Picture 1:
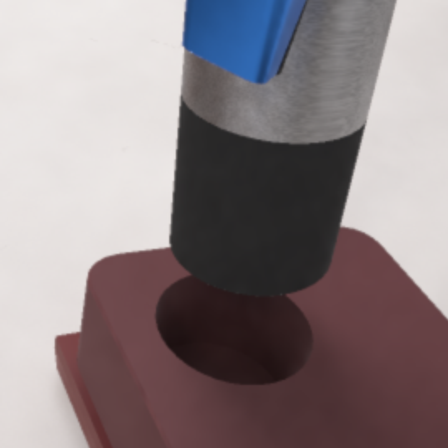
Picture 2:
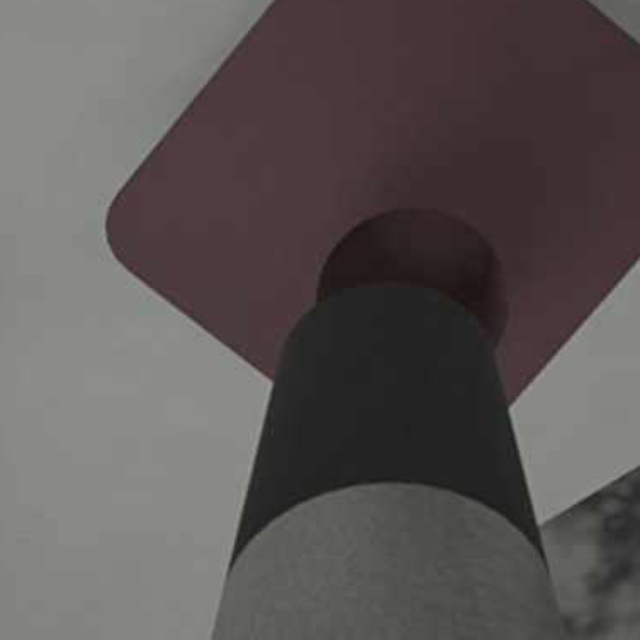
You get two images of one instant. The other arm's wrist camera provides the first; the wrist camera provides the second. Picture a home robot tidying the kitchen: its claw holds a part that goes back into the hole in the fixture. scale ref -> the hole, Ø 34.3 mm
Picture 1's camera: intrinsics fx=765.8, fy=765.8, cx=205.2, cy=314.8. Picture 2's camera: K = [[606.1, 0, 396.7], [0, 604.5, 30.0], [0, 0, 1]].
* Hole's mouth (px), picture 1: (235, 324)
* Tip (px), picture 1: (250, 245)
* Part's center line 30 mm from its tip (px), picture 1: (273, 107)
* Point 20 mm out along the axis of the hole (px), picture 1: (258, 251)
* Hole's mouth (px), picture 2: (413, 301)
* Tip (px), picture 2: (387, 380)
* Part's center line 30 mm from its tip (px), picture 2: (388, 605)
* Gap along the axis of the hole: 17.2 mm
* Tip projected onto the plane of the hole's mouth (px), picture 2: (388, 317)
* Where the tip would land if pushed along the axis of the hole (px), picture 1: (231, 307)
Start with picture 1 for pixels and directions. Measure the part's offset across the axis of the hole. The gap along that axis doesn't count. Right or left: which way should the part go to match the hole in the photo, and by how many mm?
Right, 1.8 mm
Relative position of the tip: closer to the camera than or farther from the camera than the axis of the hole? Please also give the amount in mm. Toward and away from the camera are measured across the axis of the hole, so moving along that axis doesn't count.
Farther, 4.9 mm
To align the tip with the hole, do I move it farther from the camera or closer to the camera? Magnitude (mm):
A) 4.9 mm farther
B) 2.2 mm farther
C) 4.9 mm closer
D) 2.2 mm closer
C
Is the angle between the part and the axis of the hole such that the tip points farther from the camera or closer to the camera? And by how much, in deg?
Closer, 1°
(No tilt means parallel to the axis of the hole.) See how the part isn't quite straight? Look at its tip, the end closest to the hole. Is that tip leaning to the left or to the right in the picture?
Right
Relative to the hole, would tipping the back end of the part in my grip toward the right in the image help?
Yes
